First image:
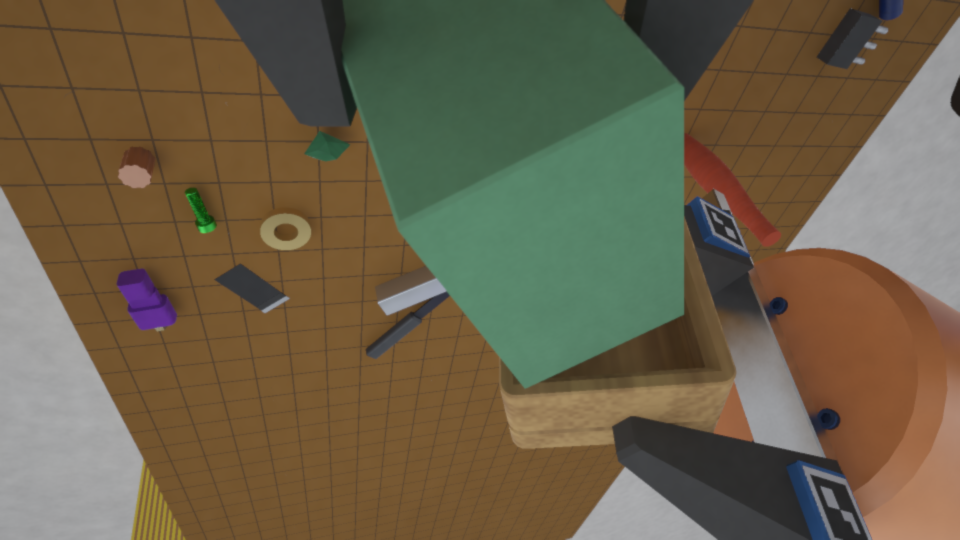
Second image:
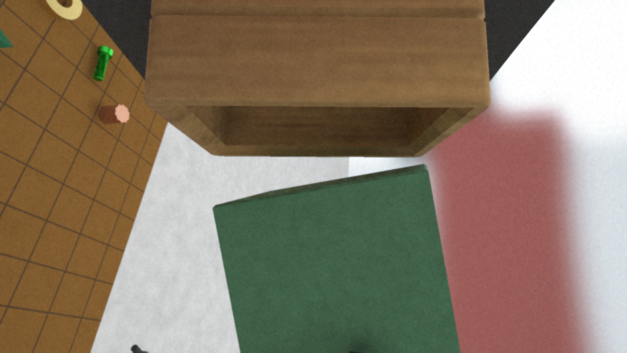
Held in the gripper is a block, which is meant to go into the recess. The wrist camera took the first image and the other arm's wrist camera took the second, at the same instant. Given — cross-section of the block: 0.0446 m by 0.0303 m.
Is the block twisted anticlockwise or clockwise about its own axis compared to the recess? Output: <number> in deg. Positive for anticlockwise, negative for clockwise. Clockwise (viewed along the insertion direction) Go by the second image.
18
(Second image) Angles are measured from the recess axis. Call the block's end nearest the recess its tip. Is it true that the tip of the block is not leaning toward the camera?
No
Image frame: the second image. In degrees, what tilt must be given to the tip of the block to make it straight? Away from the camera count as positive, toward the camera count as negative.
+10°
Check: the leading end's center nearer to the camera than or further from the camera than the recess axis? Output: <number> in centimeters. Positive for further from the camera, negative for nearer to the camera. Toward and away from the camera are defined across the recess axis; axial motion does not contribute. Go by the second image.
0.91
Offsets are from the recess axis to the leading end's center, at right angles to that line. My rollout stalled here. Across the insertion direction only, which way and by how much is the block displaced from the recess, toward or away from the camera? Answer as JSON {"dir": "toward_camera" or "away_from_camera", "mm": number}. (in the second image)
{"dir": "away_from_camera", "mm": 9.1}
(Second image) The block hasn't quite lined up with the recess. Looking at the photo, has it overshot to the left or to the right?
It has overshot to the right.
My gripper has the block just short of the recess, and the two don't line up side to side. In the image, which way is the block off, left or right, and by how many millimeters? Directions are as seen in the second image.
Right, 2.8 mm
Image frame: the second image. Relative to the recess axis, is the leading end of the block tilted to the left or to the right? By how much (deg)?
11° left
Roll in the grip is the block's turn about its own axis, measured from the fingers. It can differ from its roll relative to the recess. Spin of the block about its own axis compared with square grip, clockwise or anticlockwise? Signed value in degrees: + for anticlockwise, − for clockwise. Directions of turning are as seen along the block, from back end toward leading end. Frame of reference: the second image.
20
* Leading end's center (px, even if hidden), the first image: (553, 257)
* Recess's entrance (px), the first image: (597, 270)
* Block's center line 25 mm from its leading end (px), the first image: (522, 179)
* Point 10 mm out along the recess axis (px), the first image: (597, 237)
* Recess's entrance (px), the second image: (317, 136)
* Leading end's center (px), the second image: (329, 182)
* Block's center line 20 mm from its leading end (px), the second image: (344, 265)
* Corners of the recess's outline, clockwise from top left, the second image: (176, 109), (458, 111), (407, 154), (225, 153)
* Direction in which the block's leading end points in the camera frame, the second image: [-0.18, -0.98, -0.02]
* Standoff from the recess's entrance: 0.86 cm
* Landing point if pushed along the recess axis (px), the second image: (329, 146)
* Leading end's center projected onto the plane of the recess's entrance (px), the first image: (555, 285)
